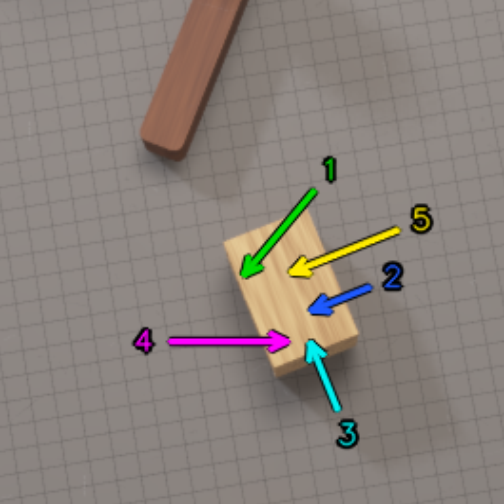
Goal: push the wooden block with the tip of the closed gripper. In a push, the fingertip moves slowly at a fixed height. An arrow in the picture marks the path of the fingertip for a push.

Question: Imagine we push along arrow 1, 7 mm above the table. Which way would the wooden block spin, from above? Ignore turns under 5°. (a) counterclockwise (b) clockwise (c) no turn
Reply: a
